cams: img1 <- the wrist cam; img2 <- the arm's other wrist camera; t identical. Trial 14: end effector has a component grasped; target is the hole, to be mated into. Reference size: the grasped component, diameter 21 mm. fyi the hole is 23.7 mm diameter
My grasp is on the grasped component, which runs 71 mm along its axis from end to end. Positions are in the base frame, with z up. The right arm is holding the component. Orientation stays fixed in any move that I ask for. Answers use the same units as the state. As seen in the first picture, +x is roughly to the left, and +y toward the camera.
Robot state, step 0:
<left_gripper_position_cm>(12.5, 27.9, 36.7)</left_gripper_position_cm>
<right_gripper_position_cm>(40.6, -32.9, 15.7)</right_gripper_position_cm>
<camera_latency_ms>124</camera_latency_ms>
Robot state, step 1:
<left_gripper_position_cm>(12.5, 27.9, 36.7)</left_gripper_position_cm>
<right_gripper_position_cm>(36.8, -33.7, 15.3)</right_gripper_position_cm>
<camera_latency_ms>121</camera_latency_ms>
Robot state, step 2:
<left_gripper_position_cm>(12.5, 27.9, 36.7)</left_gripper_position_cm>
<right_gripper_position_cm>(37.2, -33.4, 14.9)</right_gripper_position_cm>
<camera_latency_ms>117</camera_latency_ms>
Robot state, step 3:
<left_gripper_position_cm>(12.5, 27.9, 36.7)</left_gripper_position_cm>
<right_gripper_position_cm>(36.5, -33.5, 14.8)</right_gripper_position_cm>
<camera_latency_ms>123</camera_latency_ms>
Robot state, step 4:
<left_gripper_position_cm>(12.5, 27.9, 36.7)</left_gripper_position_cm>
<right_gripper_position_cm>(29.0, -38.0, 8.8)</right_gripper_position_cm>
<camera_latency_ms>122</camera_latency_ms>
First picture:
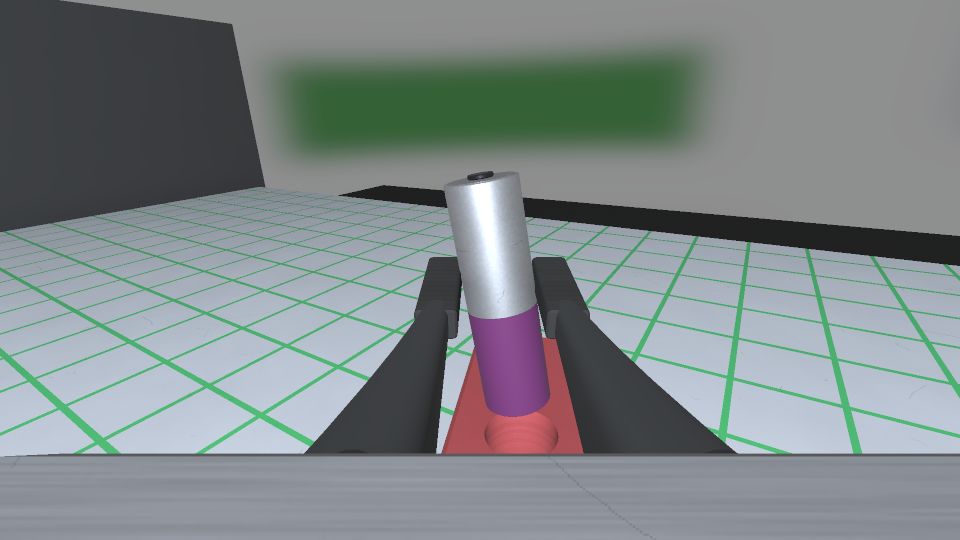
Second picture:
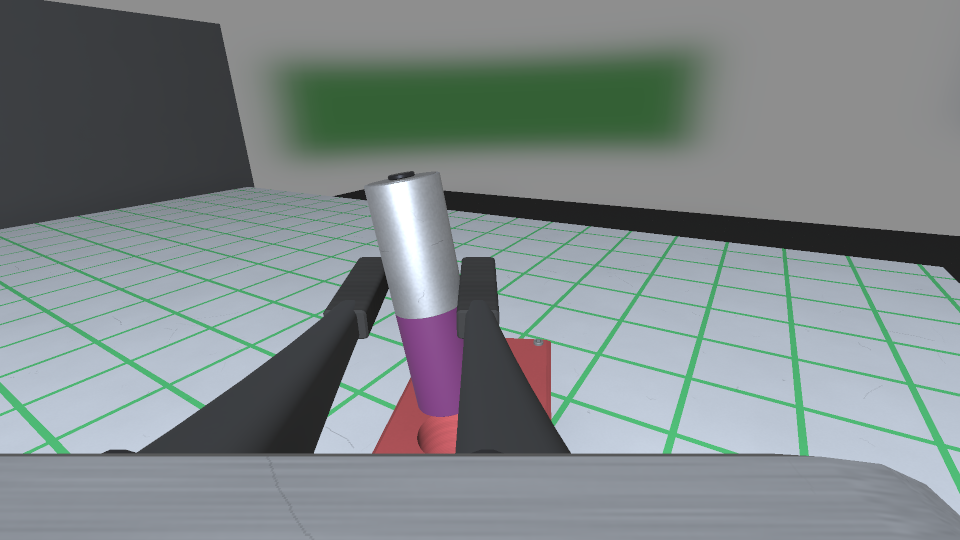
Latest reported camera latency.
122 ms

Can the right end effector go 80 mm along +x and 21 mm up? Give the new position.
(37.0, -38.0, 10.9)

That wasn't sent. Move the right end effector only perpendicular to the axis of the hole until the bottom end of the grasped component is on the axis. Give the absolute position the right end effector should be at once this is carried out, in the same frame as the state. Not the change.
(28.9, -37.6, 8.8)
